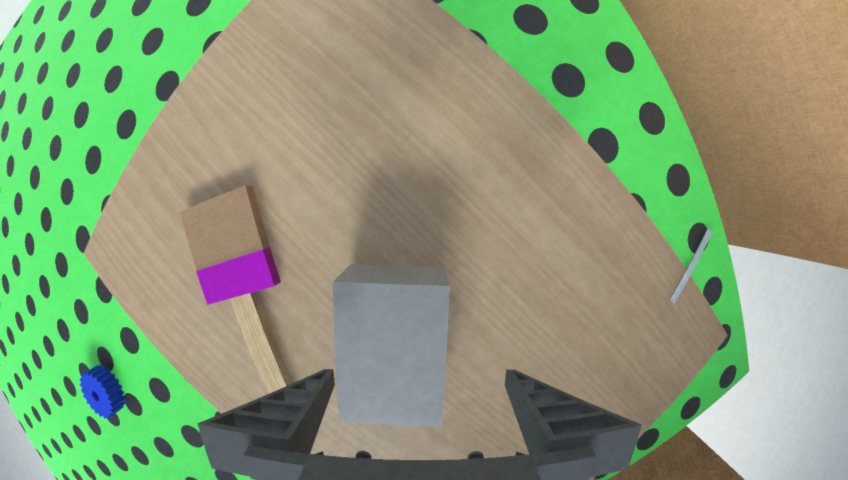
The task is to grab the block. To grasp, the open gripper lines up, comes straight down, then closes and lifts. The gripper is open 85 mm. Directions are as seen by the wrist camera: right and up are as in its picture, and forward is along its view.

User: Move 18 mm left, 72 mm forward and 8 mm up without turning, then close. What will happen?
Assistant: It's held firmly, and lifts cleanly.

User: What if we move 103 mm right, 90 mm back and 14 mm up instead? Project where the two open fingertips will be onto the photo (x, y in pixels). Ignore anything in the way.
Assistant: (634, 434) and (796, 381)

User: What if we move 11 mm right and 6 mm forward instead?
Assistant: (357, 373) and (523, 372)

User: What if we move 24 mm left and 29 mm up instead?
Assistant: (285, 318) and (458, 322)

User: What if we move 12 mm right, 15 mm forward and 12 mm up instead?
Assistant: (361, 347) and (522, 346)

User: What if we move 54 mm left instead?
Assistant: (238, 368) and (396, 379)

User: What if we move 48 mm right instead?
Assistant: (430, 379) and (591, 370)

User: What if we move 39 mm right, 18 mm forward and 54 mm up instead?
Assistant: (413, 267) and (570, 266)

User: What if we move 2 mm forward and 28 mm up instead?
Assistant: (332, 323) and (506, 323)
